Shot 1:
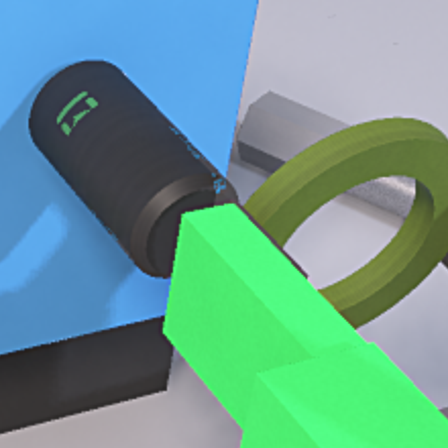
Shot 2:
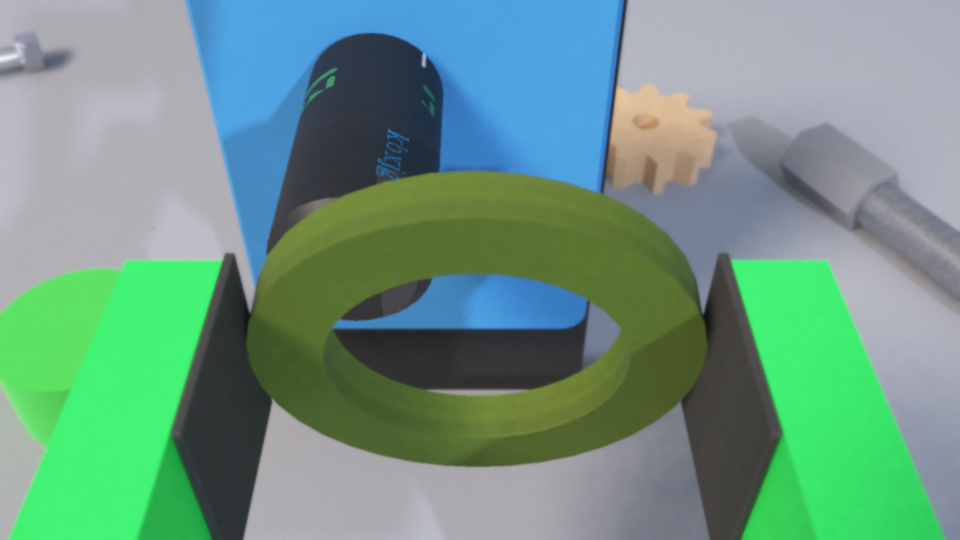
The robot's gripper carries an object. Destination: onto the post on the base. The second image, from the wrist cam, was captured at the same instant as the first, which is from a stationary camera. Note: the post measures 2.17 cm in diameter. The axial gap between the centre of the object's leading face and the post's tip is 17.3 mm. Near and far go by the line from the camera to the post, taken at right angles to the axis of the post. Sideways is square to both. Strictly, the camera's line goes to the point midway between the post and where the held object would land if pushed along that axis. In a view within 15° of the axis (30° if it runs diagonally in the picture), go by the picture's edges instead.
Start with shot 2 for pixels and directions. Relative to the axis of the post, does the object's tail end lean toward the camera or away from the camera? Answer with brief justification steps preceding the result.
Leading end at (476, 321)
10 mm back along its center line: (476, 404)
If it were straight, that would be at (476, 396)
The difference has a component of 9.4 px away from the camera
At about 6.38 px/mm, that's 9.4 / 6.38 = 1.5 mm
Its tail end leans asin(1.5 / 10) = 9° that way, so its leading end points toward the camera
=> away

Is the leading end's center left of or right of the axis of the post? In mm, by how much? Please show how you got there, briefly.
Leading end at (476, 321), post at (349, 273)
Gap along the axis ≈ 17.3 mm
Pushed straight on, it lands at (476, 216)
Its miss has a component of 122.2 px right
Scale that way ≈ 8.07 px/mm
Offset = 122.2 / 8.07 = 15.1 mm
=> right, 15.1 mm

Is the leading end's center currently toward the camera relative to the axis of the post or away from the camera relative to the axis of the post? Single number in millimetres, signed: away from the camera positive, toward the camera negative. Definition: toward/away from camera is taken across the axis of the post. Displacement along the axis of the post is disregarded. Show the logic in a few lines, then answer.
Shot 2: leading end at (476, 321), post at (349, 273)
Shot 1: leading end at (335, 226), post at (191, 233)
Let g be the gap along the axis, d the offset away from shot 2's camera, and s the offset to the right in shot 2
s ≈ 15.1 mm
In shot 2 it looks 3.1 mm out along the axis: 0.7 g + 0.71 d - 0.07 s = 3.1
In shot 1 it looks 18.5 mm across the axis (right is positive): -0.73 d + 0.69 s = 18.5
Solving: g = 17.2 mm, d = -11.1 mm
=> -11.1

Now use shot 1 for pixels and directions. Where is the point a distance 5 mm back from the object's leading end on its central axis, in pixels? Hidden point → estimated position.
(351, 246)

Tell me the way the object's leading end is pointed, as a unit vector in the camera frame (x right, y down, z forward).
[-0.44, -0.68, 0.58]

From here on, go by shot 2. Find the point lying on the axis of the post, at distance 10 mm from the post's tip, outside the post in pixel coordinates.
(340, 331)

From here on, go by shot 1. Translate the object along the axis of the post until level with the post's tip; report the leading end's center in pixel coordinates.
(279, 171)
